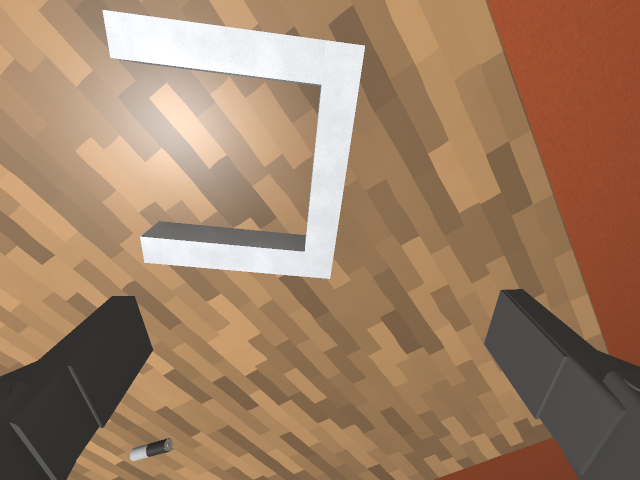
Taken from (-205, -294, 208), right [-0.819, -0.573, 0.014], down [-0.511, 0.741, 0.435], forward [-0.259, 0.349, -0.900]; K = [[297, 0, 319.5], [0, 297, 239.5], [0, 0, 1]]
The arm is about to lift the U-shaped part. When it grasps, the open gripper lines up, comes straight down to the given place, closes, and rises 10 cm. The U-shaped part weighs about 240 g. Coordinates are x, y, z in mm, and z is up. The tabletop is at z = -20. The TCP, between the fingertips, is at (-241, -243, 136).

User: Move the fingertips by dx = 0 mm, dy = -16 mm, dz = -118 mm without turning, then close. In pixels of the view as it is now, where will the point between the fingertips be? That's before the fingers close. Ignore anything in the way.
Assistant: (331, 181)

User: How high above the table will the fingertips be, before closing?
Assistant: 38 mm

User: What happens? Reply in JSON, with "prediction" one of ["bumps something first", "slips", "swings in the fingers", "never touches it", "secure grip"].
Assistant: {"prediction": "never touches it"}
